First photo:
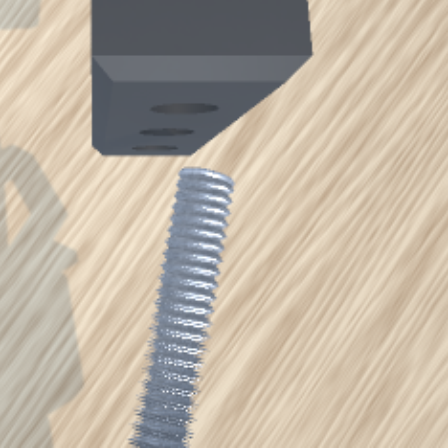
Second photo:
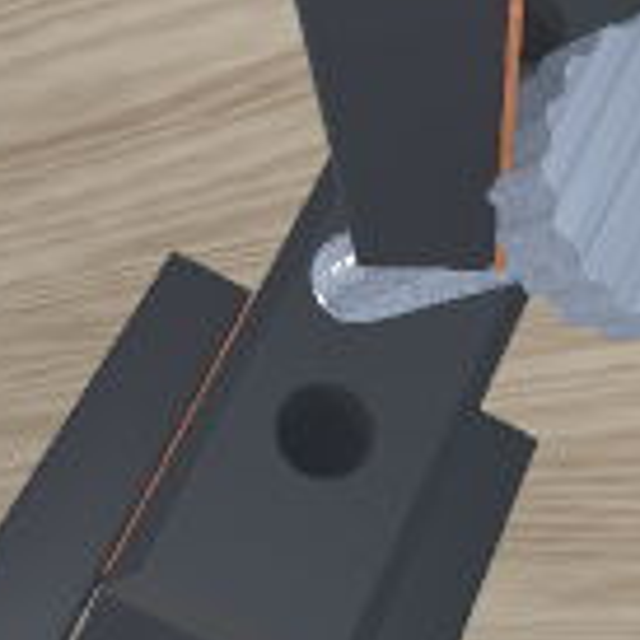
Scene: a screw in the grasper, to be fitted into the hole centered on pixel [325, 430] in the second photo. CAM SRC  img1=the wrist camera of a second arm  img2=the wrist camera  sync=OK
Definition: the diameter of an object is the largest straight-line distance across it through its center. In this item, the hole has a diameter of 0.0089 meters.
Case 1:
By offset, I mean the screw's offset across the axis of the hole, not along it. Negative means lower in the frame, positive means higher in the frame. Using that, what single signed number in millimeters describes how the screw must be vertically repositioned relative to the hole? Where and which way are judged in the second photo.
-11.3 mm
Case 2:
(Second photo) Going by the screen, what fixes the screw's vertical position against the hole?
Bring it lower
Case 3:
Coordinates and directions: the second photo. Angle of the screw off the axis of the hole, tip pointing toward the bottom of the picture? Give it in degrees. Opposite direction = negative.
-13
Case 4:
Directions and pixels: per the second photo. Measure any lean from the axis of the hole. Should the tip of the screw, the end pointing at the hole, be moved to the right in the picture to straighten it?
Yes
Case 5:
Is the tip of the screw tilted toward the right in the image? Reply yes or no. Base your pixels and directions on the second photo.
no
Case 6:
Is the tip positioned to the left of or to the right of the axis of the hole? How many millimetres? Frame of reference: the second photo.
0.5 mm right
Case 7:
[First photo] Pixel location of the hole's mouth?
(184, 108)
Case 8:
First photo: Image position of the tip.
(206, 175)
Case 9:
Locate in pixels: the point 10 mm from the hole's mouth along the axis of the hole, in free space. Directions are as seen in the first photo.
(187, 189)
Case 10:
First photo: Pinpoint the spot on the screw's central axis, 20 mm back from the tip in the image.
(179, 330)
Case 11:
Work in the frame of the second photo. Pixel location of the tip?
(352, 278)
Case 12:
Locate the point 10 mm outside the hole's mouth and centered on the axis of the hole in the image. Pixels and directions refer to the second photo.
(350, 395)
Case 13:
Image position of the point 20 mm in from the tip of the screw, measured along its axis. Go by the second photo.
(448, 247)
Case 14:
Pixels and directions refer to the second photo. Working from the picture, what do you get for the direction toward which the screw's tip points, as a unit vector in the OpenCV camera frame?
[-0.41, 0.12, 0.90]
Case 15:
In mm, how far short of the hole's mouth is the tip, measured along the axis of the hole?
7.6 mm
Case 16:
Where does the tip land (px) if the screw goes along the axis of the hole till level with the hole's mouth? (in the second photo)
(333, 309)
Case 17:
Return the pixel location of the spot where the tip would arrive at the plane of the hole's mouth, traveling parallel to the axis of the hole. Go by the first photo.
(204, 120)
